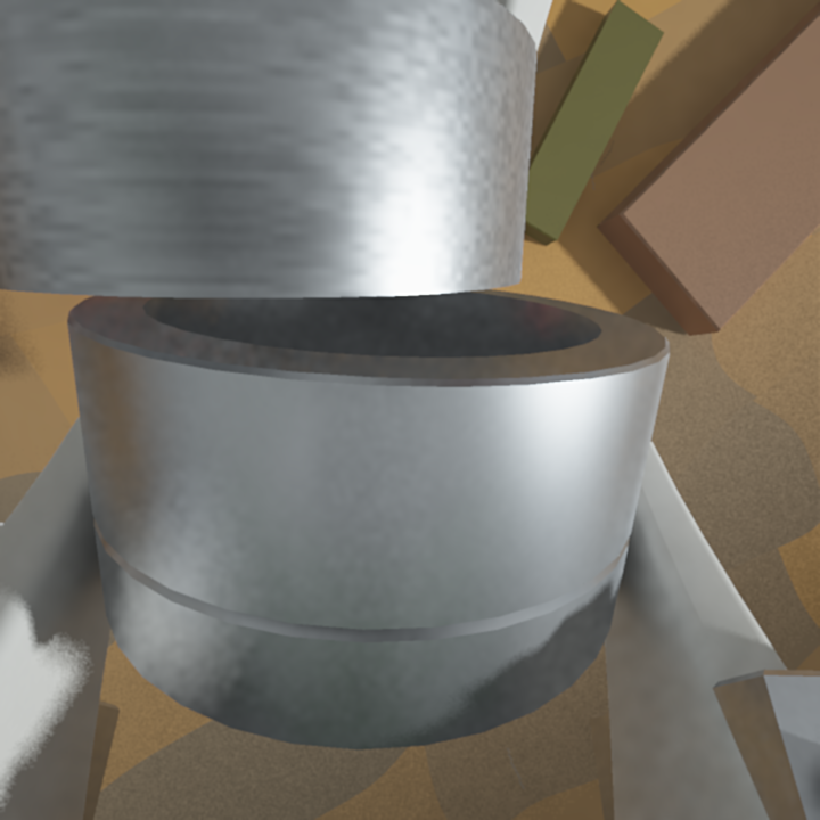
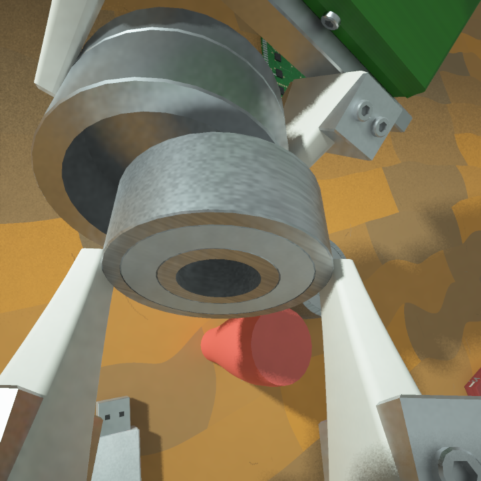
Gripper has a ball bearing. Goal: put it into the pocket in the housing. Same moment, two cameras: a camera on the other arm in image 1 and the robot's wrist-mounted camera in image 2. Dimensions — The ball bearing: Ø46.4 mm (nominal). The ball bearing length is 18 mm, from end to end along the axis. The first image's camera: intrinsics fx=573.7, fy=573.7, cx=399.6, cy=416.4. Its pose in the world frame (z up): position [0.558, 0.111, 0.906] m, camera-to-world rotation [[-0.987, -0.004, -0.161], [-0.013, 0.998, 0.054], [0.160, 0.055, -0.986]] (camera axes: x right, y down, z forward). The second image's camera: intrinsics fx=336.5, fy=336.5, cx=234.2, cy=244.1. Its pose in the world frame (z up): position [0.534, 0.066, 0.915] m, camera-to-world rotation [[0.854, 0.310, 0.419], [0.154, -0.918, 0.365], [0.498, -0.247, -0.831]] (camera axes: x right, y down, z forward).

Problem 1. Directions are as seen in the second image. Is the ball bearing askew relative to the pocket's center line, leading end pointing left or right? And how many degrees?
left, 1 deg

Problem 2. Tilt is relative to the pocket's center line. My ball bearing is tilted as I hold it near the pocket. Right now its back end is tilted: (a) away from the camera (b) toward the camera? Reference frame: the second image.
a

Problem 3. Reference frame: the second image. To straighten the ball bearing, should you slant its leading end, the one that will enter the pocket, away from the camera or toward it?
away

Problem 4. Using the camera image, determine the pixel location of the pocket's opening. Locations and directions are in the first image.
(377, 306)

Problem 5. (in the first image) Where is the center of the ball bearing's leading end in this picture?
(271, 275)

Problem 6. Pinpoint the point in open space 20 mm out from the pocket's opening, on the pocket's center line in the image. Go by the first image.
(386, 103)

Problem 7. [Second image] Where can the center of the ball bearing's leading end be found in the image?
(220, 212)

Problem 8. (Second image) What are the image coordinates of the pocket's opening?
(167, 200)

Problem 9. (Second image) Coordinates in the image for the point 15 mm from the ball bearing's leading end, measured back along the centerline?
(218, 269)

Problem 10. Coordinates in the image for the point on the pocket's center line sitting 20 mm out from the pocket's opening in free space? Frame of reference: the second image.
(155, 271)

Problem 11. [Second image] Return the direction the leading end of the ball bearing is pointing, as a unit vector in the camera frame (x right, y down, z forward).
[0.00, -0.85, 0.53]

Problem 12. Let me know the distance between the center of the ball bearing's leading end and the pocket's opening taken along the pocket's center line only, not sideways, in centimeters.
0.4 cm

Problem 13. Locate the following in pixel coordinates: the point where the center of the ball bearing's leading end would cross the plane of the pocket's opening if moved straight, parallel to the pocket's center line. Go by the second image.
(221, 201)

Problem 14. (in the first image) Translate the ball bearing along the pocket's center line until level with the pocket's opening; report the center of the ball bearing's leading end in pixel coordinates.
(271, 313)

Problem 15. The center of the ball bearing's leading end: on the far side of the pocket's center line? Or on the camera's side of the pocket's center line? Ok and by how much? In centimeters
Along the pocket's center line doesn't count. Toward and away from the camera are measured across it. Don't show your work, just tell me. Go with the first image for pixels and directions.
camera's side, 0.7 cm
